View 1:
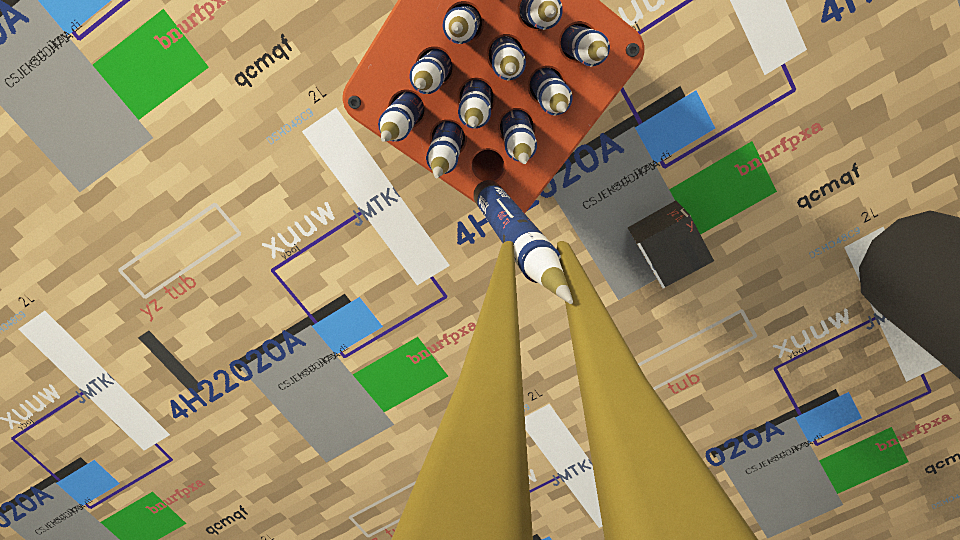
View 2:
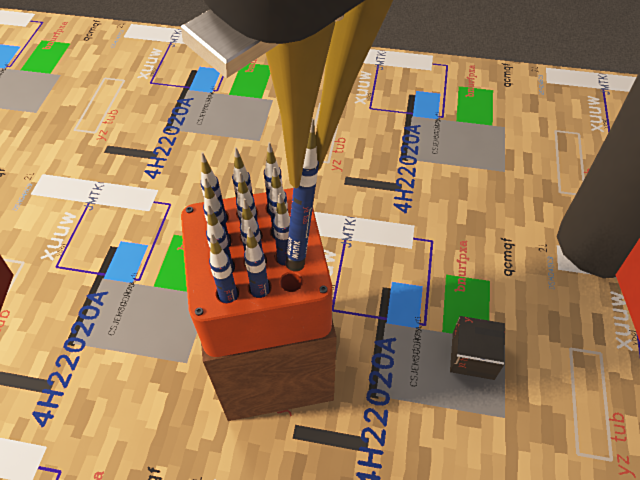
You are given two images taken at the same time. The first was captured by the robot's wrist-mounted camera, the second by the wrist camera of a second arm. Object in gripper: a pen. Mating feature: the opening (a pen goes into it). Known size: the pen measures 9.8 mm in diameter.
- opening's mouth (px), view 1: [488, 166]
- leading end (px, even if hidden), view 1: [487, 193]
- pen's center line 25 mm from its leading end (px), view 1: [503, 214]
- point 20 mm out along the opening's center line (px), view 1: [487, 180]
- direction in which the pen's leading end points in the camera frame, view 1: [-0.19, -0.35, 0.92]
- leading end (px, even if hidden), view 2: [294, 265]
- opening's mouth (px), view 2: [291, 281]
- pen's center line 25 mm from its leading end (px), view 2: [299, 231]
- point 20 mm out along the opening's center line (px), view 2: [289, 261]
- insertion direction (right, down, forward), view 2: [0.01, 0.57, 0.82]
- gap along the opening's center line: 21 mm
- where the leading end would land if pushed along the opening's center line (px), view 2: [296, 286]
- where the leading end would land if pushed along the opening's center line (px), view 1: [487, 177]

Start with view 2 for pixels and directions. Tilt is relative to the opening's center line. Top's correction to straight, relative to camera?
8° toward the camera.

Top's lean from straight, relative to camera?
8° away from the camera.

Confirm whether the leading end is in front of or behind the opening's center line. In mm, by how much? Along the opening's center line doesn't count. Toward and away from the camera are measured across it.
3 mm in front

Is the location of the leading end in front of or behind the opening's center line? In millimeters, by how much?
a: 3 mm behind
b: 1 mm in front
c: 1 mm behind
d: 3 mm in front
d
